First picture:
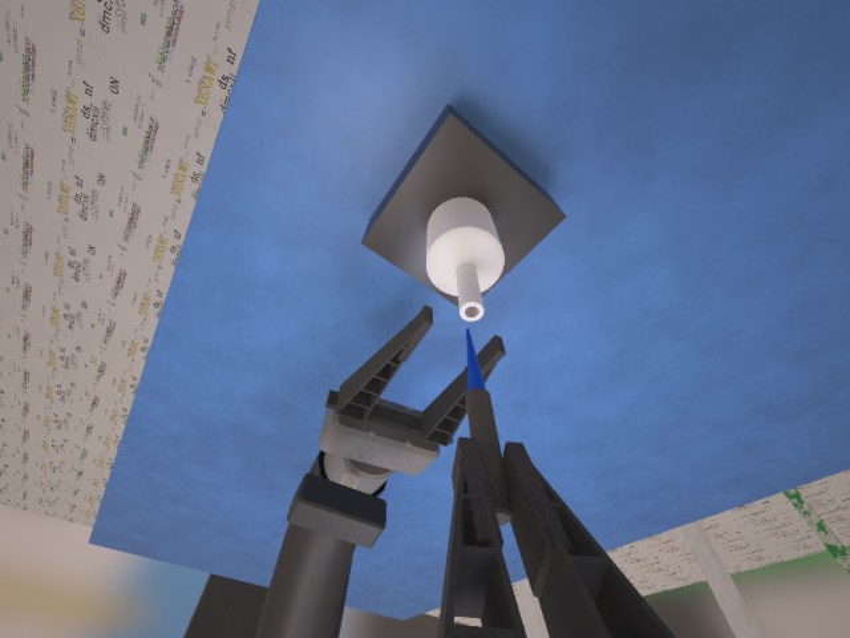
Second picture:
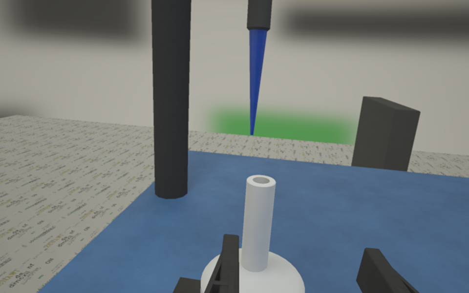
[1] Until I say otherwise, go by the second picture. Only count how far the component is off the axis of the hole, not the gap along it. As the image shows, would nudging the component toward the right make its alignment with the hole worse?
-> No
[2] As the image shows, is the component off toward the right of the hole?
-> No
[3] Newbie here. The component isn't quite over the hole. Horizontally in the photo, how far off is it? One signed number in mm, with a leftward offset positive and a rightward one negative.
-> +6.3 mm
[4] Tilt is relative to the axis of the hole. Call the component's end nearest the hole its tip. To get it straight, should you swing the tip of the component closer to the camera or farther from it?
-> farther
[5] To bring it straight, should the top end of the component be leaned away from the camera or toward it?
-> Lean it 2.2 degrees toward the camera.
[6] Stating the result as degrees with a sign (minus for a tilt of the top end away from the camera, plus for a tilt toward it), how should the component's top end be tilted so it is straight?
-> +2.2°
